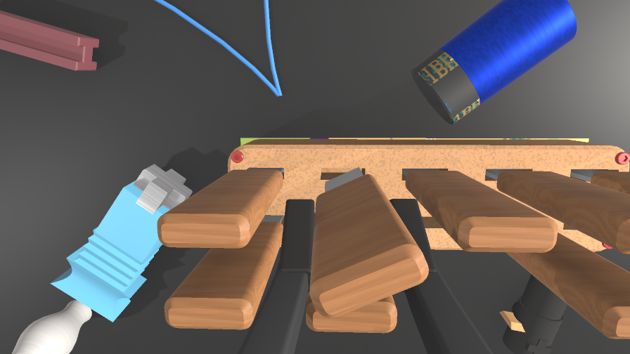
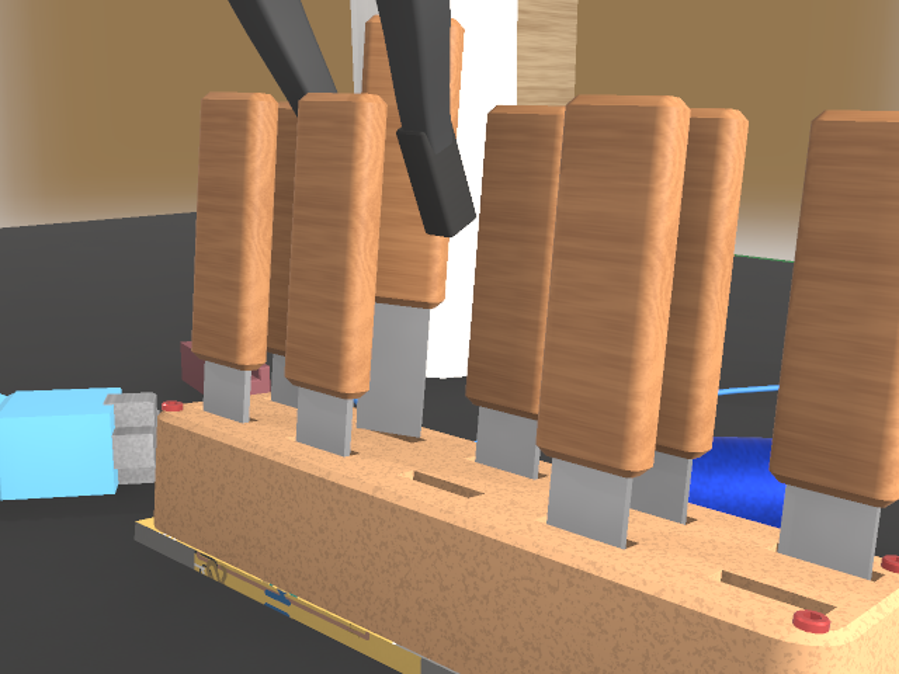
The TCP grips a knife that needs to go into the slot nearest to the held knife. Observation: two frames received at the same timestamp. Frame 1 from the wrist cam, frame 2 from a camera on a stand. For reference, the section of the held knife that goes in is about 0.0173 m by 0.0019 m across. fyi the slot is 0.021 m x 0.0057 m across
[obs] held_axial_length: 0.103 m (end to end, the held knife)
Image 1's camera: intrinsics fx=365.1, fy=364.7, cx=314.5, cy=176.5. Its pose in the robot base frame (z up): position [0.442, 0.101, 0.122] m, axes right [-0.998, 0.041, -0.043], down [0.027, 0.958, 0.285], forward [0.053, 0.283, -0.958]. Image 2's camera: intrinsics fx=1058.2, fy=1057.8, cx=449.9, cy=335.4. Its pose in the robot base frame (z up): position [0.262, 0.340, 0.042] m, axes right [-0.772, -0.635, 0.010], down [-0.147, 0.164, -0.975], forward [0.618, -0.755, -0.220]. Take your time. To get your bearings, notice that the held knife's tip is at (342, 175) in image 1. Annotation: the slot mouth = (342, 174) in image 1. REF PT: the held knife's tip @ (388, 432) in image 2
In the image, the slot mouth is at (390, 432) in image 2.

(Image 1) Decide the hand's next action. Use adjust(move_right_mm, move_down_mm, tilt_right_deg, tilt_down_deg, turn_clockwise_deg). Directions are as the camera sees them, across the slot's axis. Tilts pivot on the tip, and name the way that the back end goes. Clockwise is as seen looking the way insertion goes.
adjust(0.1, -0.6, -1, -1, 25)
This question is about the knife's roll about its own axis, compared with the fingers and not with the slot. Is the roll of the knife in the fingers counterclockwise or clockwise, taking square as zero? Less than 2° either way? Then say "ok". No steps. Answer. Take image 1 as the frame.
Counterclockwise
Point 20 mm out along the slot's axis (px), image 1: (344, 182)
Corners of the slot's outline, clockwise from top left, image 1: (320, 168), (365, 168), (365, 180), (320, 179)
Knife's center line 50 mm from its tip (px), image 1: (350, 206)
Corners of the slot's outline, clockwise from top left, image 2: (353, 425), (369, 422), (427, 440), (412, 443)
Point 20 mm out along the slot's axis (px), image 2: (395, 356)
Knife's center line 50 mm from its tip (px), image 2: (400, 237)
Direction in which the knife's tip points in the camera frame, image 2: [-0.07, 0.98, 0.18]
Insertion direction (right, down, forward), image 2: [-0.07, 0.99, 0.15]
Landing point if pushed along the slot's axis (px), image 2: (388, 432)
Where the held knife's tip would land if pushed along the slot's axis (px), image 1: (342, 175)
